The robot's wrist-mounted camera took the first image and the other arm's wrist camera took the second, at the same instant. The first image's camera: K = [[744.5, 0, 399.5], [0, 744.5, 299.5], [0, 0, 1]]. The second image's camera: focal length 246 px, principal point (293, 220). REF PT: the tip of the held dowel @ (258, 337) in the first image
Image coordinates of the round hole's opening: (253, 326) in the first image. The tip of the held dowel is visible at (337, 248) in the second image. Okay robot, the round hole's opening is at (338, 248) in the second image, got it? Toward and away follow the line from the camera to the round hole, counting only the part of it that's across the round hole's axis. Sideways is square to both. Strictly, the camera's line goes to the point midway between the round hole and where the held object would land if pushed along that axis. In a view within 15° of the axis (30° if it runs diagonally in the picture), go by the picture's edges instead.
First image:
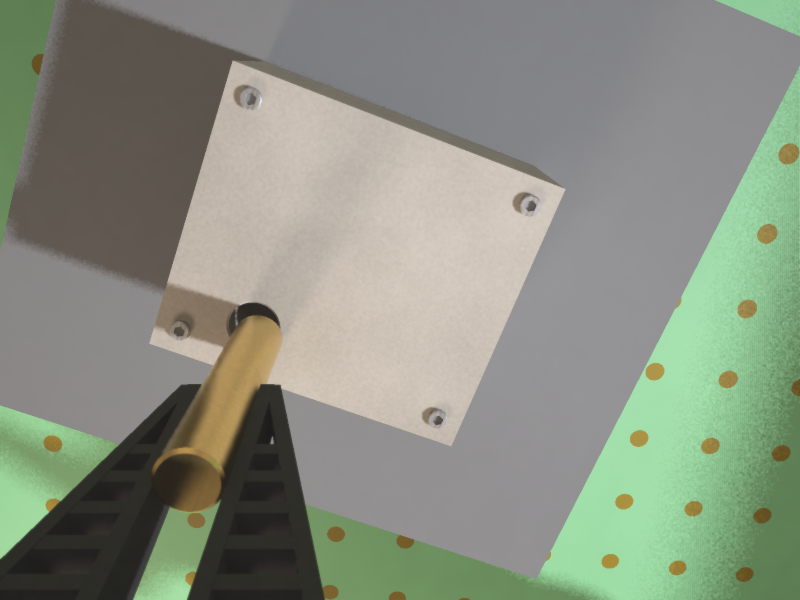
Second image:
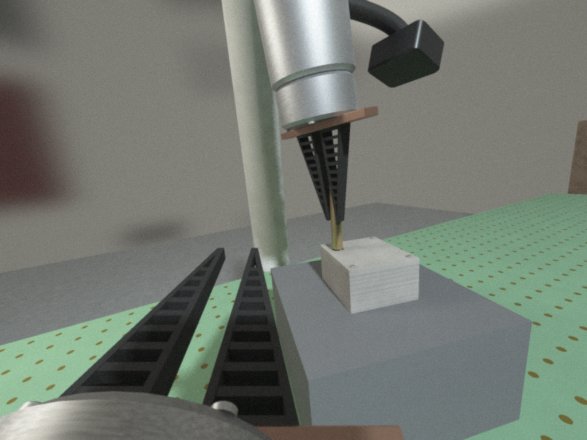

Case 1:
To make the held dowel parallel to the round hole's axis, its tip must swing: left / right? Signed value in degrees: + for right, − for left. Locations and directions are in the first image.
1

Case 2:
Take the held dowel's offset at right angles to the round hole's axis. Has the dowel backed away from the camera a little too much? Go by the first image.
Yes

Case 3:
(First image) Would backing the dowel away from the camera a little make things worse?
Yes
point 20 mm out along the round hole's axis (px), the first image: (233, 362)
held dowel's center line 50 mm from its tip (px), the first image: (200, 455)
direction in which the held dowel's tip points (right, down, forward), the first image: [-0.01, -0.30, 0.95]
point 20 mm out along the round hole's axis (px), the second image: (336, 229)
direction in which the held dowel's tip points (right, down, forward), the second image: [0.08, 0.97, 0.22]
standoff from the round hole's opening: 1.7 mm
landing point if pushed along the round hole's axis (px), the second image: (337, 249)
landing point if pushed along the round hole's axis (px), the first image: (260, 334)
